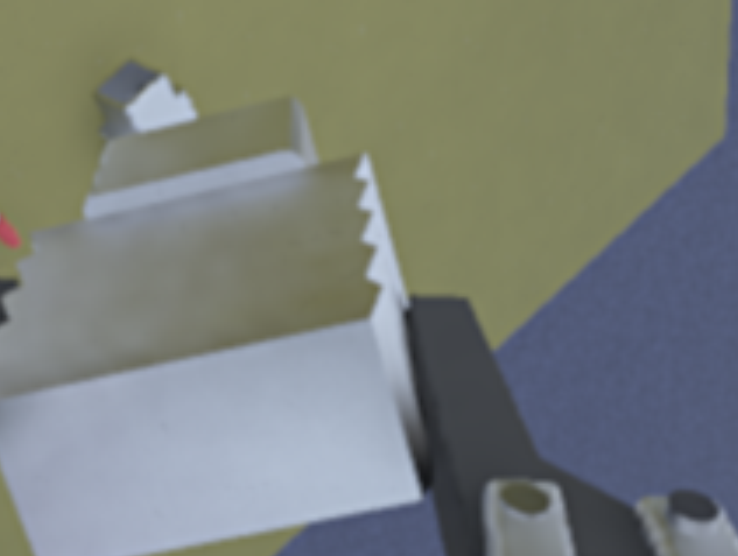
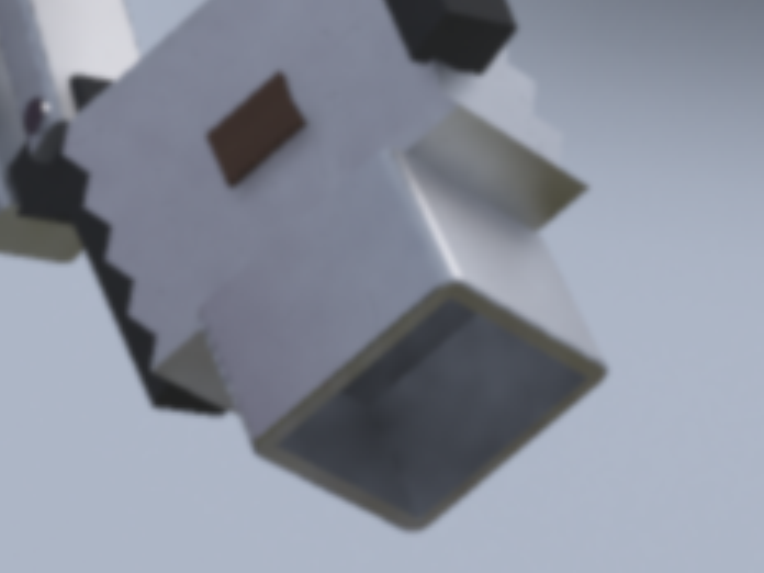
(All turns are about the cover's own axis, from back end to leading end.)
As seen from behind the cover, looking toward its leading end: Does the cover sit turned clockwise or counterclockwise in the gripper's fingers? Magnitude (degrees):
18.2° counterclockwise
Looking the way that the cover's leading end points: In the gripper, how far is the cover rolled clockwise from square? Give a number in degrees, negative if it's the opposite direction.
-18.2
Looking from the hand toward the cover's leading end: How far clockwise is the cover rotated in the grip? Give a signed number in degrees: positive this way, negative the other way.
-18.2
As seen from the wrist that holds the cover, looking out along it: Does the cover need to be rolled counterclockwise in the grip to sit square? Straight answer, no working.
no
